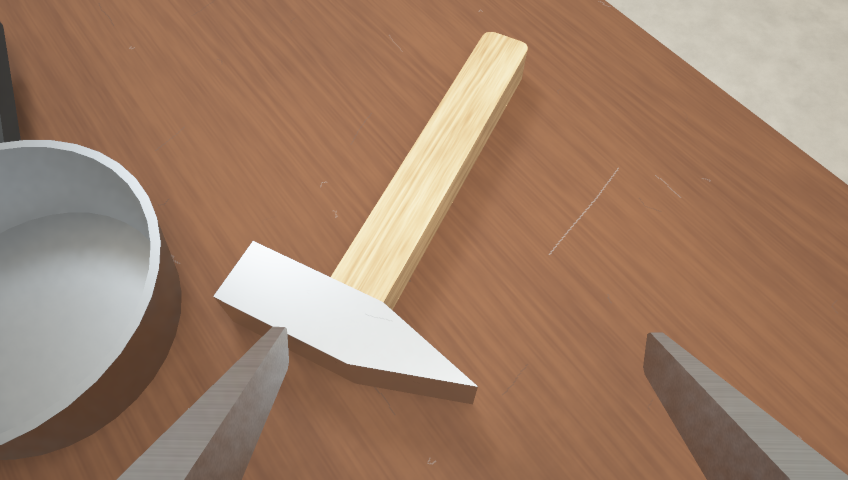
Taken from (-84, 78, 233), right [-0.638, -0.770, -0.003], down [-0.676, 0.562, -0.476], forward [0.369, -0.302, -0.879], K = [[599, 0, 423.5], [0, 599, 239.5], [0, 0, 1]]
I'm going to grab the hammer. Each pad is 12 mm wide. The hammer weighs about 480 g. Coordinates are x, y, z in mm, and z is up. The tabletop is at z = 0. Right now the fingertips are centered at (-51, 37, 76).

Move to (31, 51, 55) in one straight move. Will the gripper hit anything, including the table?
No.
